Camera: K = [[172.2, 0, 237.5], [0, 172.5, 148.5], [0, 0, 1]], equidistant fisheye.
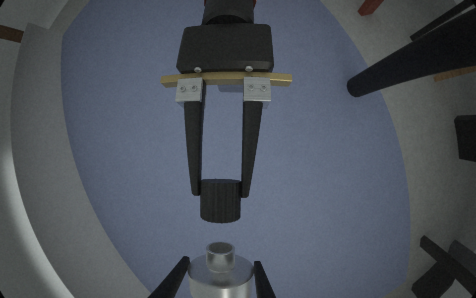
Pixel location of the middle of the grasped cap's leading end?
[220, 216]

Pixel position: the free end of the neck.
[220, 247]

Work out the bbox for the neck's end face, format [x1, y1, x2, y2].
[206, 241, 234, 254]

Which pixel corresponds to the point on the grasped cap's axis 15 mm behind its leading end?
[220, 194]

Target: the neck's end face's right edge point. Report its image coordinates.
[234, 247]

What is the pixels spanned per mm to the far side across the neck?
0.7

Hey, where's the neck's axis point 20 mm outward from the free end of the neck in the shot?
[220, 221]

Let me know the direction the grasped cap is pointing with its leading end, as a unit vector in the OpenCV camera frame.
[-0.02, 1.00, -0.07]

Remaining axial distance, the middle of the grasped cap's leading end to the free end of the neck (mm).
23.9 mm

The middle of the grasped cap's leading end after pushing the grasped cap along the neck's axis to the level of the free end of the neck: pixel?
[220, 247]

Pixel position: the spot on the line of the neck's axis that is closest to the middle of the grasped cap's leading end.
[220, 216]
